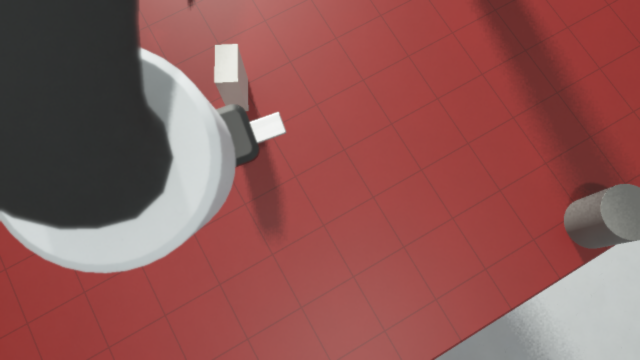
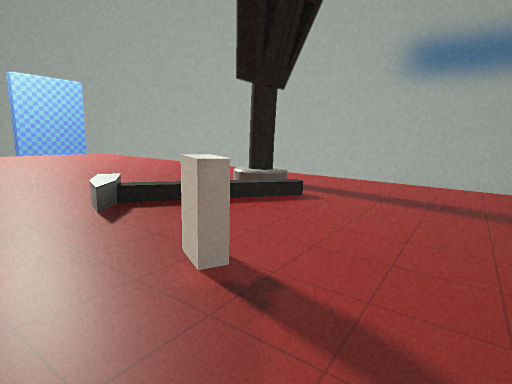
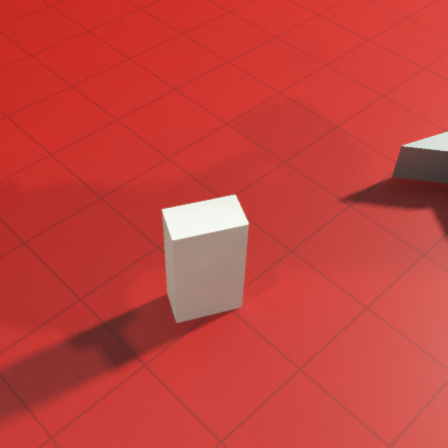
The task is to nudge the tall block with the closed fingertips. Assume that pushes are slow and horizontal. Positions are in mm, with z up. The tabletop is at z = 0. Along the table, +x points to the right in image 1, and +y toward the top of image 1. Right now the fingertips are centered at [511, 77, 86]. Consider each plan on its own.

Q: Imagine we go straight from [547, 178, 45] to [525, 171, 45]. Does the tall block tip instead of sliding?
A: Yes.

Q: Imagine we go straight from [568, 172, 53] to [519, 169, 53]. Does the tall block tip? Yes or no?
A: Yes
